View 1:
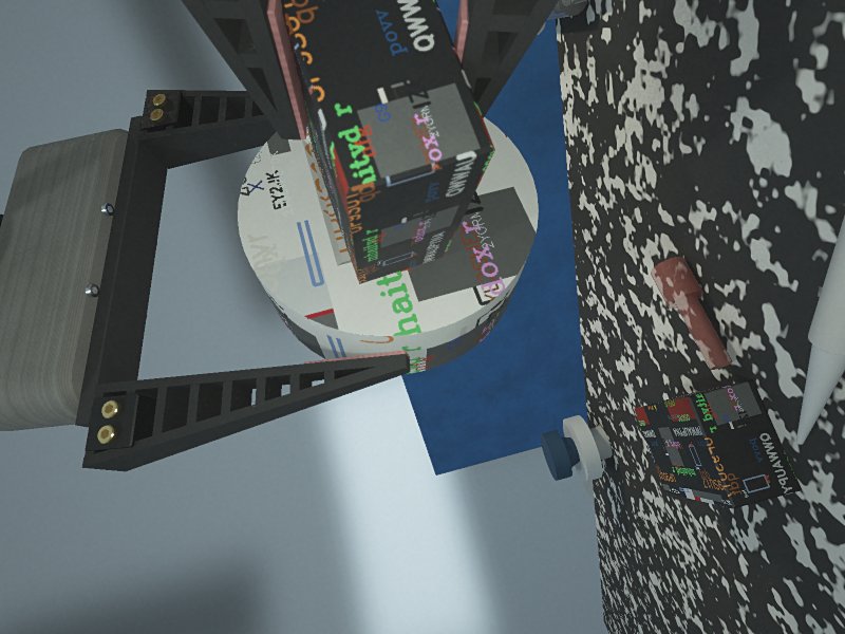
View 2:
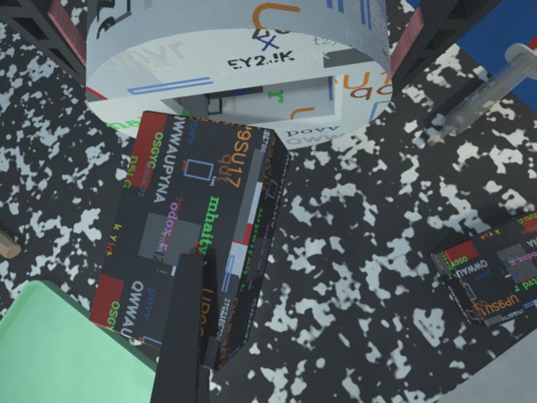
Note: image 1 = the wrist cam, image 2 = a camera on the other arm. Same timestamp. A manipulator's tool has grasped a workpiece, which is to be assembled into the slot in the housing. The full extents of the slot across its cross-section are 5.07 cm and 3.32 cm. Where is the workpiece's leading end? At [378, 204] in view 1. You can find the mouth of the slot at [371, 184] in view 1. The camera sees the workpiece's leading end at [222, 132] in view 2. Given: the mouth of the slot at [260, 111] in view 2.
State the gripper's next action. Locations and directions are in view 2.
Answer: Swing the workpiece's tail end 15 deg to the right and 4 deg toward the viewer, pivoting on its tip. Turn it 3 deg clockwise, as seen from its tail end. Move the workpiece 13 mm to the right and 3 mm toward the viewer. Then slide it straight in.
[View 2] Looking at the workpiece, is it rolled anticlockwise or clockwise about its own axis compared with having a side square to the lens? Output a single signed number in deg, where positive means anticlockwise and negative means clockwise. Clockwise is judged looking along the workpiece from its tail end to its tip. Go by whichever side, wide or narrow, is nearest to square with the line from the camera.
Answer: +26
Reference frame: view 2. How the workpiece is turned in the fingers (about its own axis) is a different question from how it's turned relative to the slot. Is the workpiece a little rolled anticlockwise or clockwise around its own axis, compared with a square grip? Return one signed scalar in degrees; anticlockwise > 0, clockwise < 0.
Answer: +21
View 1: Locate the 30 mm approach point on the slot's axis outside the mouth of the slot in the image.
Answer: [364, 115]
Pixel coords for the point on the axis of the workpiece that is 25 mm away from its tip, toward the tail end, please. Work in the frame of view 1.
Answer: [378, 169]
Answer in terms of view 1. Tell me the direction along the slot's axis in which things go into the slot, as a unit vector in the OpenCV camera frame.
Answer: [-0.01, 0.41, 0.91]
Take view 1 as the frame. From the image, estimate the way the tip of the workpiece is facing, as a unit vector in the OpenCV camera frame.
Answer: [-0.08, 0.15, 0.99]
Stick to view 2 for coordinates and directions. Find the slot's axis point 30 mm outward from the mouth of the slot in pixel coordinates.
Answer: [263, 198]
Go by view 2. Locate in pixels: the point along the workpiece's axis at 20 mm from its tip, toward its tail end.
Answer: [209, 188]
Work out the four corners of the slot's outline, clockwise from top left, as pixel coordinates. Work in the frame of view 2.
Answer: [168, 101], [336, 78], [335, 119], [208, 133]
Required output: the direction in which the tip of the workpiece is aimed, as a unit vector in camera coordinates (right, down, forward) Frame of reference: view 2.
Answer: [0.23, -0.97, 0.05]
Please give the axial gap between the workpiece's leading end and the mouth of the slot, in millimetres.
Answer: 6
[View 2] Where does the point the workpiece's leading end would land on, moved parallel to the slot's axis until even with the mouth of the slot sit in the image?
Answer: [222, 115]
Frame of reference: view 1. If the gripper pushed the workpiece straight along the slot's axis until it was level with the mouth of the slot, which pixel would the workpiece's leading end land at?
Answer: [379, 216]
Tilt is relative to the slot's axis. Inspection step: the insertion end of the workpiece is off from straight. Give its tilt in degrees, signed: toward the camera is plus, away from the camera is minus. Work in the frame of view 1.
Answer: -16°
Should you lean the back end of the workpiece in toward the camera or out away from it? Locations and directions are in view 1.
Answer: away
